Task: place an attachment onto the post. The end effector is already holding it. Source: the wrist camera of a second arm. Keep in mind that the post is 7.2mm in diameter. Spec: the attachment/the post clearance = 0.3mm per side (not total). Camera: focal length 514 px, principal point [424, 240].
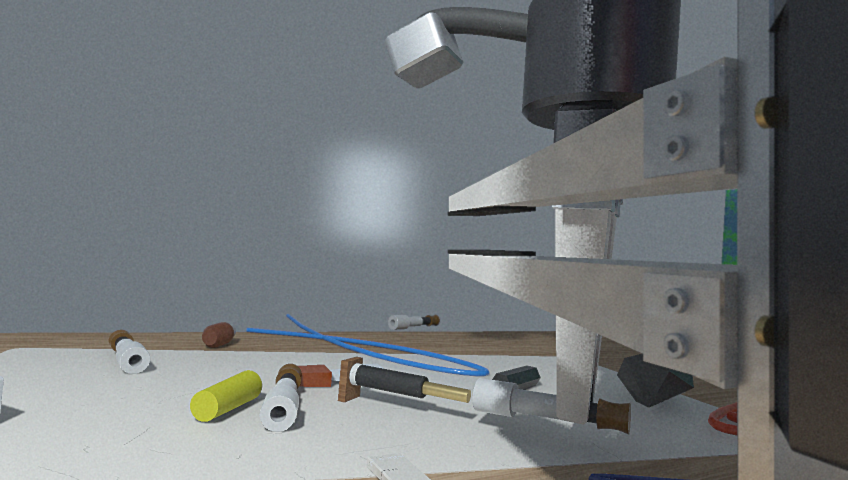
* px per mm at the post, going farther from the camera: 0.6
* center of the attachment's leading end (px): [477, 394]
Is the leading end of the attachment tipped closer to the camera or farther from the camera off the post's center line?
farther
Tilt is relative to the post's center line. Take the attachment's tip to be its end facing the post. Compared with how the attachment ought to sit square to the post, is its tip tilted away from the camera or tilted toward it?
Away from the camera
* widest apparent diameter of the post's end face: 14 px
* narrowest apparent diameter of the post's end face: 4 px
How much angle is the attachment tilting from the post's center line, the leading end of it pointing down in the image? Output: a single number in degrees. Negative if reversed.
2
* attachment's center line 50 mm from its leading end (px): [571, 409]
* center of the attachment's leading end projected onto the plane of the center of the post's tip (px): [470, 392]
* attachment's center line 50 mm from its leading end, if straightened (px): [571, 412]
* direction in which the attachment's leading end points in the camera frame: [-0.89, -0.02, 0.45]
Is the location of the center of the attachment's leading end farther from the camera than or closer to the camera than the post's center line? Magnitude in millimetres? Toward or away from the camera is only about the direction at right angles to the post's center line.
farther, 2 mm
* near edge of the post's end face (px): [466, 395]
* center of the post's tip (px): [468, 396]
